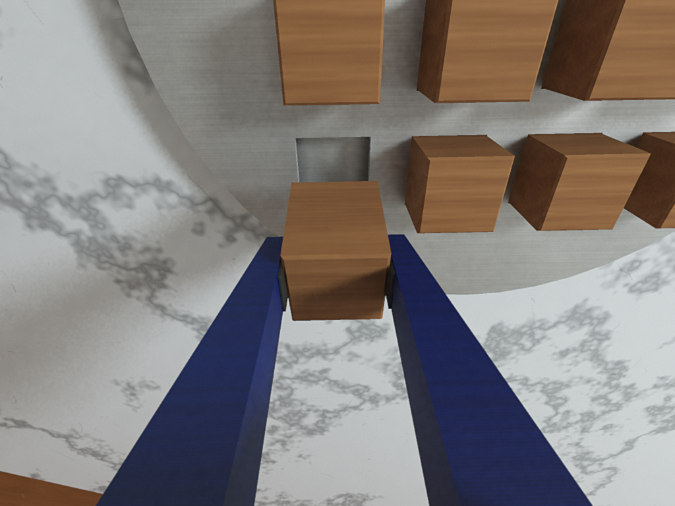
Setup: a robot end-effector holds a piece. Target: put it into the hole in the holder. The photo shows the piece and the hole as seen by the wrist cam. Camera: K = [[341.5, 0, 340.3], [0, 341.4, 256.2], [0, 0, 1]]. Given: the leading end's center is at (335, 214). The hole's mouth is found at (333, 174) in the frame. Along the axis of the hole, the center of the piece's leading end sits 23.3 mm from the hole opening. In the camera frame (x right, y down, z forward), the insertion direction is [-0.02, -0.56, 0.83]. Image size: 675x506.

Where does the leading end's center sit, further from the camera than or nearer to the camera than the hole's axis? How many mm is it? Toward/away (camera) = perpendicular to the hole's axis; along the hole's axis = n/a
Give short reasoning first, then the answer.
Leading end at (335, 214), hole at (333, 174)
Gap along the axis ≈ 23.3 mm
Pushed straight in, it lands at (334, 189)
Its miss has a component of 15.5 px further from the camera
Scale that way ≈ 2.26 px/mm
Offset = 15.5 / 2.26 = 6.9 mm
Answer: 6.9 mm further

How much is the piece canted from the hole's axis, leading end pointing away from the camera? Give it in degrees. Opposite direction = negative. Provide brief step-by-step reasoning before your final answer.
Leading end at (335, 214)
30 mm back along its center line: (336, 274)
If it were straight, that would be at (336, 261)
The difference has a component of 13.8 px further from the camera
At about 2.67 px/mm, that's 13.8 / 2.67 = 5.2 mm
Its tail end leans asin(5.2 / 30) = 10° that way, so its leading end points nearer to the camera
Answer: -10

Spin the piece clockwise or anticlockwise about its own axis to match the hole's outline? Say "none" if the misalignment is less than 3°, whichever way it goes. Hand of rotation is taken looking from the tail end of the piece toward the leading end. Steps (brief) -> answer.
Across its leading end, its midline runs from (298, 215) to (372, 214)
Matched to the hole, that would run from (298, 215) to (372, 214)
So it's rolled about 0°
Answer: none
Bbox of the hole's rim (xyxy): [294, 136, 370, 207]
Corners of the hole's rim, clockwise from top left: (294, 137), (370, 136), (368, 206), (300, 207)
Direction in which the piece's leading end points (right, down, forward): [-0.02, -0.70, 0.72]
